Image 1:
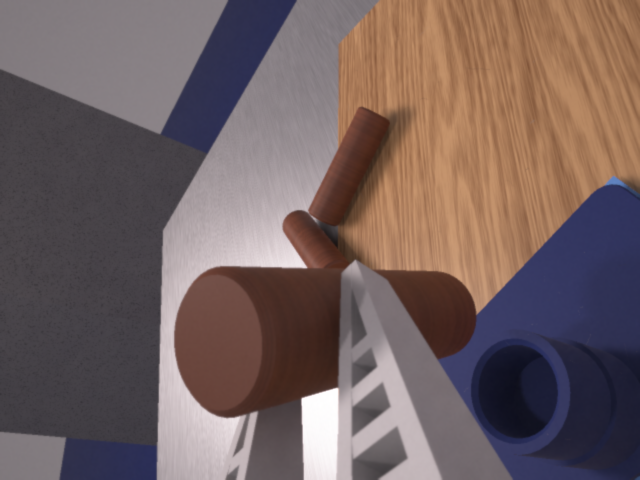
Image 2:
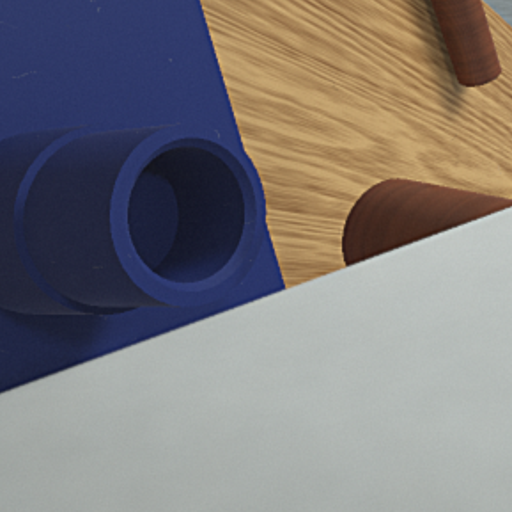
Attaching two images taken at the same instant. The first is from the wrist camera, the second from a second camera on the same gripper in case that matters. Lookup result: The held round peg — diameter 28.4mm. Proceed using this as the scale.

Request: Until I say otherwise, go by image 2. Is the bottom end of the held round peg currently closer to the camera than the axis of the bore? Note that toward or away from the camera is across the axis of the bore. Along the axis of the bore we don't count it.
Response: no
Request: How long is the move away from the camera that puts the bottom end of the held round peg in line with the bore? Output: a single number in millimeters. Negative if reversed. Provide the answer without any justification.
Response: -17
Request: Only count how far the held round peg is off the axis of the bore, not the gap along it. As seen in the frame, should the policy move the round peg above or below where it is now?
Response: Above
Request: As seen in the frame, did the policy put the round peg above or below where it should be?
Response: Below
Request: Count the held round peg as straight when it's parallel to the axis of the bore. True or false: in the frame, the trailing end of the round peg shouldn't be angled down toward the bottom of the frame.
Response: True
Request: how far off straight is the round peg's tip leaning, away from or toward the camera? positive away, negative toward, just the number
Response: +21°
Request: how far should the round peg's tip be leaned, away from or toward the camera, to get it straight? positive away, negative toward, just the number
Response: -21°
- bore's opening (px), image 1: (511,389)
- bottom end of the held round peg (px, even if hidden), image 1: (437,313)
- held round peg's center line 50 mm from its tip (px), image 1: (351,324)
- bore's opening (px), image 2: (198,213)
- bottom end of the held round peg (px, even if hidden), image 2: (389,233)
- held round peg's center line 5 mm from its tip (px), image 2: (401,237)
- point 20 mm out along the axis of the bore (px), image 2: (264,210)
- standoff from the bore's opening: 42 mm
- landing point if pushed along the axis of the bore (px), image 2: (253,238)
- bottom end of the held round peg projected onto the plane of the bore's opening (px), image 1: (514,338)
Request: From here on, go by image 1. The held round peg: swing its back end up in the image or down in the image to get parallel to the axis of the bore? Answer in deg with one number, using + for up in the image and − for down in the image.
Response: 12
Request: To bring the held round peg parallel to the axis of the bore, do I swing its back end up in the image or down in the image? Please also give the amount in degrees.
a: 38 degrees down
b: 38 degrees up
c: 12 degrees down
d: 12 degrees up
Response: d
